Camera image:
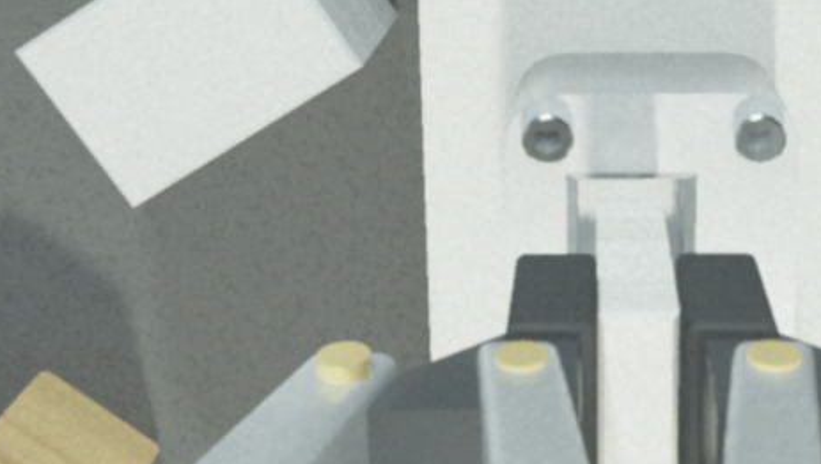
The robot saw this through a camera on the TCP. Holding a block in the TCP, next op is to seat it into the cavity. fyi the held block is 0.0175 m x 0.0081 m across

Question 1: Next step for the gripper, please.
Shift the block 2.5 mm away from the viewer. Then push it straight in.

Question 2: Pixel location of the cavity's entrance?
(631, 267)

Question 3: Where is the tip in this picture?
(628, 259)

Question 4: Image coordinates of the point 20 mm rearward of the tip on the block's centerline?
(633, 333)

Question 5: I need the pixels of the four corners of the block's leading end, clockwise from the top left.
(601, 200), (655, 200), (654, 318), (601, 318)

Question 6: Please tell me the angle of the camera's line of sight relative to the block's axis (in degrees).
24

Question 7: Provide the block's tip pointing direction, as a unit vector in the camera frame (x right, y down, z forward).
[-0.01, -0.24, 0.97]

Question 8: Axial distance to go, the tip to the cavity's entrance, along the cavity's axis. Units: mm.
3.0 mm

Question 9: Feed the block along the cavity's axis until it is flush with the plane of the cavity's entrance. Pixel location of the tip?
(627, 250)

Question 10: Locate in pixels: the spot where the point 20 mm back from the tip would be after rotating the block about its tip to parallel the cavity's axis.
(633, 333)
